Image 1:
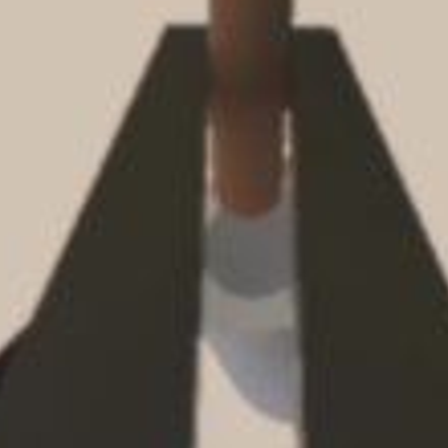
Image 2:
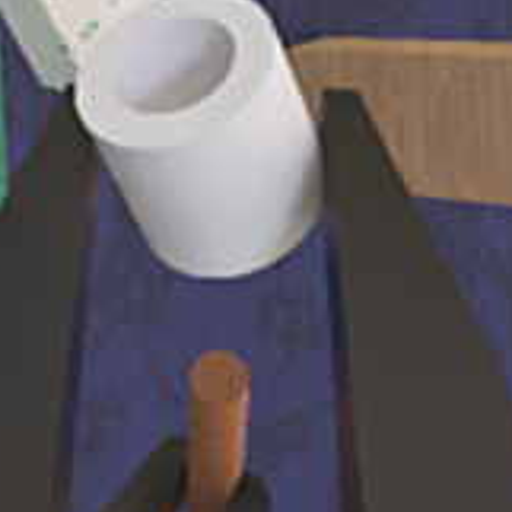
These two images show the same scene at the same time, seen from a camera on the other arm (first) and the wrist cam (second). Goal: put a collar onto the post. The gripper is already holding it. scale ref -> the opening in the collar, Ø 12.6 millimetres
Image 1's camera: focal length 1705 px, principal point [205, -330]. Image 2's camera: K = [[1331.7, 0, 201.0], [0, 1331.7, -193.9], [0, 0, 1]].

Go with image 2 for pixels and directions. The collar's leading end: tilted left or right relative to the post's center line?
right
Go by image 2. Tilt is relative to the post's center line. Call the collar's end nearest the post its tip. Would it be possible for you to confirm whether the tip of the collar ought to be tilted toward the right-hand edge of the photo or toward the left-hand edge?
It ought to be tilted toward the left-hand edge.
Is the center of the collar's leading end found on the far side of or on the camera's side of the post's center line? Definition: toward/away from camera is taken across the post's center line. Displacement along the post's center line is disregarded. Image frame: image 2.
far side
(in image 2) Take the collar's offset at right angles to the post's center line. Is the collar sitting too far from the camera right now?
Yes
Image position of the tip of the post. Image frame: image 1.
[247, 183]
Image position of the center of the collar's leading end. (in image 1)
[260, 241]
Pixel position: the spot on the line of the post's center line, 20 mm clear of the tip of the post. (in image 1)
[245, 266]
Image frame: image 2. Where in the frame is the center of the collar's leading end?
[234, 194]
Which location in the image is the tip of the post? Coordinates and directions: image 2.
[219, 377]
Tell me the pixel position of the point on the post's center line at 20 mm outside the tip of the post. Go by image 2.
[226, 266]
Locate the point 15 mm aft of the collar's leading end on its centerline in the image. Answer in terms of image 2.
[190, 98]
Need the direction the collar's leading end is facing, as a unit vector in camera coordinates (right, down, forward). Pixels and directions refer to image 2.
[0.31, 0.79, 0.54]
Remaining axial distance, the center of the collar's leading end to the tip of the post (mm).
25 mm
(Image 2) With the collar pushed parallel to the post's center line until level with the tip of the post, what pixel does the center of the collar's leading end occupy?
[225, 339]
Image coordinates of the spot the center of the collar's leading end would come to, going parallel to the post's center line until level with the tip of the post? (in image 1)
[264, 135]
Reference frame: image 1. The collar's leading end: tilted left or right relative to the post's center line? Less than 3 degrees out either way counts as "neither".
left
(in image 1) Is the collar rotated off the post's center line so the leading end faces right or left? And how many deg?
18 degrees left
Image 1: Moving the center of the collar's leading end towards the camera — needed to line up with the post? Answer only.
yes
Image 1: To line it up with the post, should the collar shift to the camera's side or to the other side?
the camera's side
